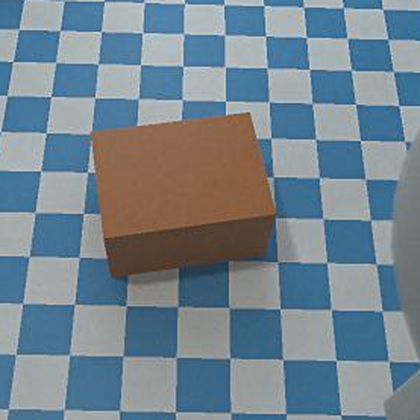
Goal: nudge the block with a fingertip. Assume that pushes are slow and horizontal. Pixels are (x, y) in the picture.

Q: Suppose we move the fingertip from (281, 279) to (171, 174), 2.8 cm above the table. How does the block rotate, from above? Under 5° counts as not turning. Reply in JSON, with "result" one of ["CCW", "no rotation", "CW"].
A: {"result": "CCW"}
